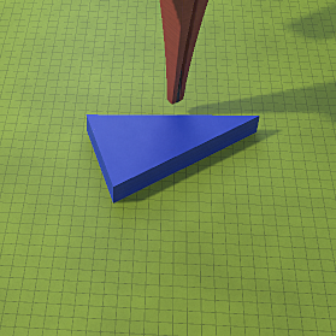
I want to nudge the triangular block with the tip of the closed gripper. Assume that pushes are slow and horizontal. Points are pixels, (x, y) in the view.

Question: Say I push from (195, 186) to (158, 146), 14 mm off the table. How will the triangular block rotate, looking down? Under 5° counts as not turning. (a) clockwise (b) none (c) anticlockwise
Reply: b
